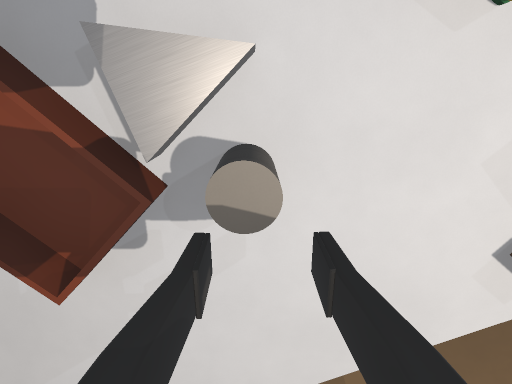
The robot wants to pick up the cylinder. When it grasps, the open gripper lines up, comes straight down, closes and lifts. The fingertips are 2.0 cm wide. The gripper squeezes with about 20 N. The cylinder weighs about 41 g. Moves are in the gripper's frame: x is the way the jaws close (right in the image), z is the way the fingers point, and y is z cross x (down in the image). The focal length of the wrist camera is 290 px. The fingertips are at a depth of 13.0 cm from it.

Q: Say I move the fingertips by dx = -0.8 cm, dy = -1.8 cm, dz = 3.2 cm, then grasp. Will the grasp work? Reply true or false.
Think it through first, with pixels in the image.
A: Open fingertips: [203, 192] and [288, 191]
Their height above the table: 2.4 cm
Way in: clear.
The fingers overlap it by 2.4 cm from their tips.
Width at the pads: 3.4 cm
Once gripped, the pads press on it head-on.
Weight: about 41 g
Center of mass: [245, 183], 0.5 cm horizontally from the middle of where it's gripped
The pads can hold that.
Answer: true
